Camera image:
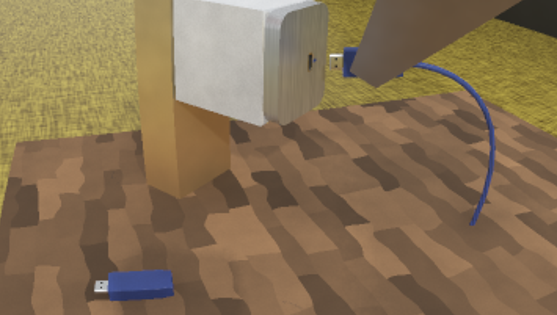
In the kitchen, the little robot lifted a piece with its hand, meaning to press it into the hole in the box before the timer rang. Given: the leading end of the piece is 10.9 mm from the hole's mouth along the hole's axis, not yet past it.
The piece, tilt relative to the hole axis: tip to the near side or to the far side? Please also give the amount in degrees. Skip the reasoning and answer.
near side, 28°

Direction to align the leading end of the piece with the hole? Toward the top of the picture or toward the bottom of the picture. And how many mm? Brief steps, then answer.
Tip at (329, 61), hole at (310, 62)
Gap along the axis ≈ 10.9 mm
Pushed straight in, it lands at (311, 57)
Its miss has a component of 4.5 px toward the top of the picture
Scale that way ≈ 1.92 px/mm
Offset = 4.5 / 1.92 = 2.3 mm
Answer: down, 2.3 mm

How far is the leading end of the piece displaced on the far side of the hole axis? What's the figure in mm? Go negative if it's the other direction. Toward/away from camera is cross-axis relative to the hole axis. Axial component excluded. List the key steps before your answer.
Tip at (329, 61), hole at (310, 62)
Gap along the axis ≈ 10.9 mm
Pushed straight in, it lands at (311, 57)
Its miss has a component of 0.5 px to the far side
Scale that way ≈ 0.91 px/mm
Offset = 0.5 / 0.91 = 0.5 mm
Answer: 0.5
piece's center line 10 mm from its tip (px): (349, 62)
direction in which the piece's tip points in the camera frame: [-1.00, -0.02, -0.07]
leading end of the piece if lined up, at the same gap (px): (328, 66)
